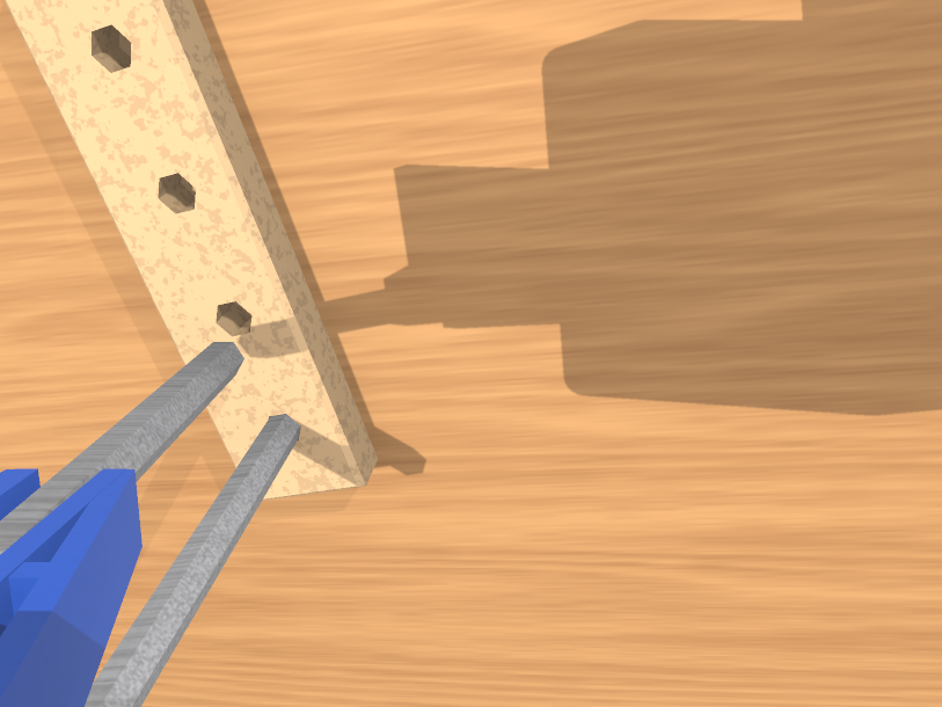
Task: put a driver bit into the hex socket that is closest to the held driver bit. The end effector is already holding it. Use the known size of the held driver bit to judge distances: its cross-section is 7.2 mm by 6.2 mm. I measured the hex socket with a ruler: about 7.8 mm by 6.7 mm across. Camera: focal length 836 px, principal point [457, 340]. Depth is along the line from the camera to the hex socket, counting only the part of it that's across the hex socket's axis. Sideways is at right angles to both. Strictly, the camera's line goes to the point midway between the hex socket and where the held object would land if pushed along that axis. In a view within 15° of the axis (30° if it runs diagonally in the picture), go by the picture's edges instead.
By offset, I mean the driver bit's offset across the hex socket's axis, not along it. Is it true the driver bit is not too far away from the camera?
No

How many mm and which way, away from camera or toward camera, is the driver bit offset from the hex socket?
2.0 mm away from the camera.

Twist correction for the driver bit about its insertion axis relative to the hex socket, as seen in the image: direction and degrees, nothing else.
counterclockwise 16°

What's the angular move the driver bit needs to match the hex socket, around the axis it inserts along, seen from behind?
16 degrees counterclockwise

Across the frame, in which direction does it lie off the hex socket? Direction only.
right

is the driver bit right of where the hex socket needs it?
yes

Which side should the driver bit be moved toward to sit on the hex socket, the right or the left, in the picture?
left

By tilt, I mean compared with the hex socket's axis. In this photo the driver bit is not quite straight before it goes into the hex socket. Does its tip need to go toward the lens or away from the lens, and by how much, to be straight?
Toward the lens, 18°

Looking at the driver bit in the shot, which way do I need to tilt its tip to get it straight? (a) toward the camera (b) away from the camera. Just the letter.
a

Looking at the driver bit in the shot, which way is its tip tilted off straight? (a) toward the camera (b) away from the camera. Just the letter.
b
